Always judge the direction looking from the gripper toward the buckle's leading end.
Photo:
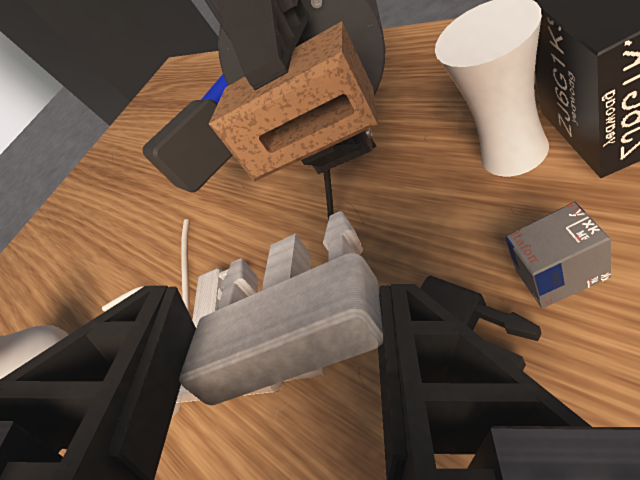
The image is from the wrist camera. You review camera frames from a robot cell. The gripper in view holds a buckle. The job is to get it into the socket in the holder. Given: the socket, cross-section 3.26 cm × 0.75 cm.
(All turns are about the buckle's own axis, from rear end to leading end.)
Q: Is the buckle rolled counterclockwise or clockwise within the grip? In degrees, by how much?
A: Counterclockwise, 27.7°
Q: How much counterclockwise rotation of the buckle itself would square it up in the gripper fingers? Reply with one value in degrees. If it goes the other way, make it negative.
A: -27.7
